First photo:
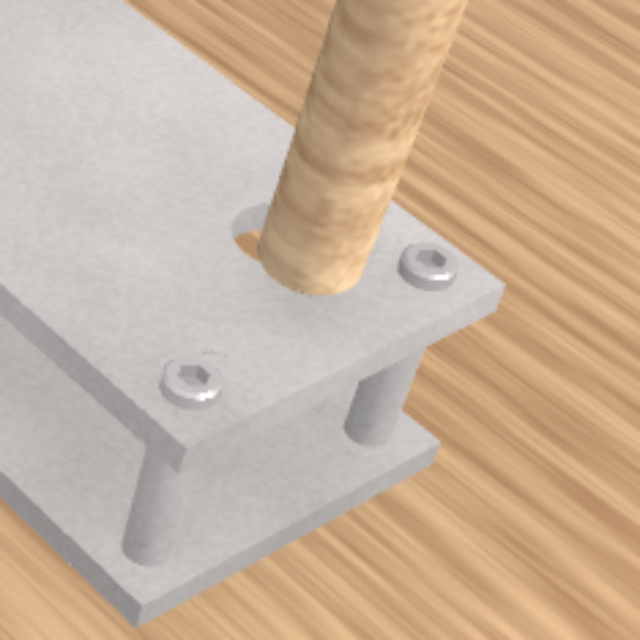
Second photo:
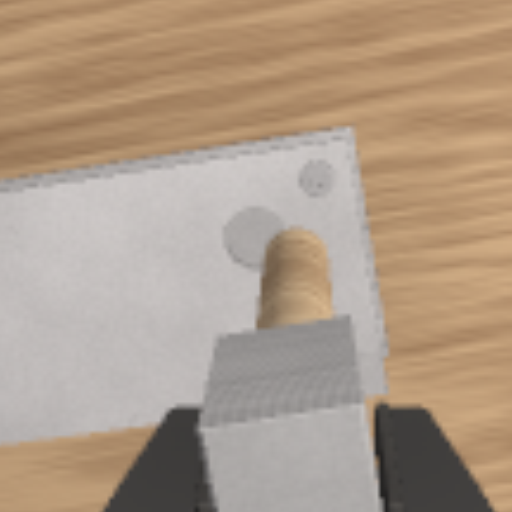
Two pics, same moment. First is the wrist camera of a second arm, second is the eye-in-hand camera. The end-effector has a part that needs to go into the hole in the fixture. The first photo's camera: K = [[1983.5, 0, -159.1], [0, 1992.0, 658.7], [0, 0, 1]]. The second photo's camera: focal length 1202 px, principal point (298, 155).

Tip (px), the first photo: (308, 261)
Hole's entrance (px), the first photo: (283, 236)
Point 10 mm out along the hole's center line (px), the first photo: (309, 151)
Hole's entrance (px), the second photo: (256, 238)
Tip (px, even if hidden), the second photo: (296, 258)
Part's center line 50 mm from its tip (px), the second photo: (295, 362)
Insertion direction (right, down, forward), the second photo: [0.09, -0.12, 0.99]
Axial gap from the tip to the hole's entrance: 3 mm
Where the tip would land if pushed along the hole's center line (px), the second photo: (297, 254)
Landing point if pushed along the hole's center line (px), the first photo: (301, 284)
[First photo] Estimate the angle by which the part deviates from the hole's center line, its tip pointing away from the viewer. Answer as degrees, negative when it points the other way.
5
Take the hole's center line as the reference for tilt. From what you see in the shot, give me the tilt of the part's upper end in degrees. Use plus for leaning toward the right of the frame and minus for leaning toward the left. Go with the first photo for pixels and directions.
2°
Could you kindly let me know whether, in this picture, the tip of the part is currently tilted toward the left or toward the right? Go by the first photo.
The tip is tilted toward the left.
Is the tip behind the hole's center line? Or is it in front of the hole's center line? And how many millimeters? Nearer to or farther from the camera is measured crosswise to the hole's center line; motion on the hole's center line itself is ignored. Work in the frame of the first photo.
In front, 7 mm
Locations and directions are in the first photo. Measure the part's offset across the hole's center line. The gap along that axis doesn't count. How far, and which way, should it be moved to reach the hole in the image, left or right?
3 mm left
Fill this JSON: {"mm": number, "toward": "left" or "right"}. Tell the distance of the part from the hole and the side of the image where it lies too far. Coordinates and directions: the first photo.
{"mm": 3, "toward": "right"}
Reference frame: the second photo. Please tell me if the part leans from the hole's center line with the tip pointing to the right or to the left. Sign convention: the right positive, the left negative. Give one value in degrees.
-5
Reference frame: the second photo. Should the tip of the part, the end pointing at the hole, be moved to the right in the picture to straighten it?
Yes
